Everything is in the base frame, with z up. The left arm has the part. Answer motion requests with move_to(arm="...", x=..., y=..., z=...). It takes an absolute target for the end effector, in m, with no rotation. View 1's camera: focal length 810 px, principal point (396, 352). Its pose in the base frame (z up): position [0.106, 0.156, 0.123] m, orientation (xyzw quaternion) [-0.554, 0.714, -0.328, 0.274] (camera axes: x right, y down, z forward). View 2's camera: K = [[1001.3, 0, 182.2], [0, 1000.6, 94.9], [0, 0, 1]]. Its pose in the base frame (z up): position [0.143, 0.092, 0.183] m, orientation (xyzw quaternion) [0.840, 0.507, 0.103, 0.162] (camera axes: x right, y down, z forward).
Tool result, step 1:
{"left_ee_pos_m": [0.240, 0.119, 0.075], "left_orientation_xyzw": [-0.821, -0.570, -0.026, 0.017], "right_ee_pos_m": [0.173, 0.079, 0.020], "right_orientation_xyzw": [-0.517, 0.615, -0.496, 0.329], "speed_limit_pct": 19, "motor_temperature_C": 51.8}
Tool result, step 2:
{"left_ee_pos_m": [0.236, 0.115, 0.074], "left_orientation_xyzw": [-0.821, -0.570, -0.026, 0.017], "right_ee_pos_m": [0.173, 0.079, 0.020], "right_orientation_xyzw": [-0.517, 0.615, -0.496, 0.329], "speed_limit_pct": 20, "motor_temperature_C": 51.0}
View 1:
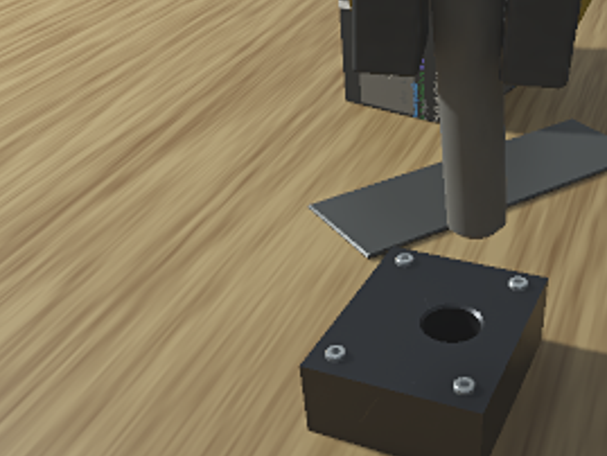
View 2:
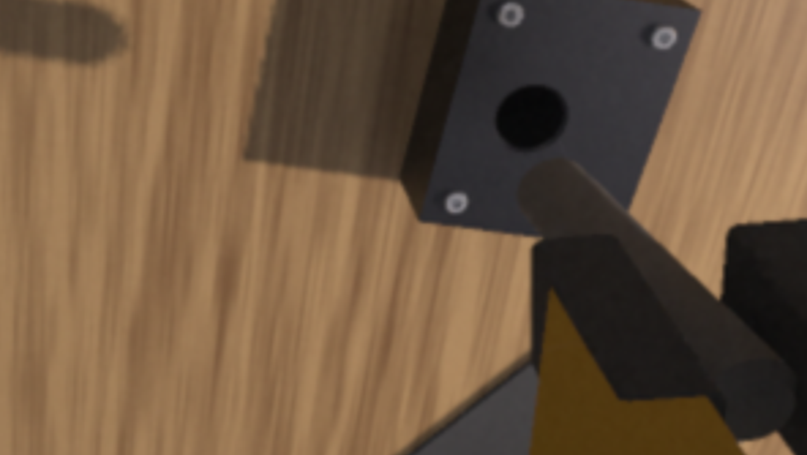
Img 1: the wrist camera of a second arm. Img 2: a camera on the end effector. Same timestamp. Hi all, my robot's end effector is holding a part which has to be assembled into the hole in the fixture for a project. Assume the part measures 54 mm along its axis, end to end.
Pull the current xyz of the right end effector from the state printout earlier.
[0.173, 0.079, 0.020]
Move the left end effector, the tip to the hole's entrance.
move_to(arm="left", x=0.236, y=0.120, z=0.052)
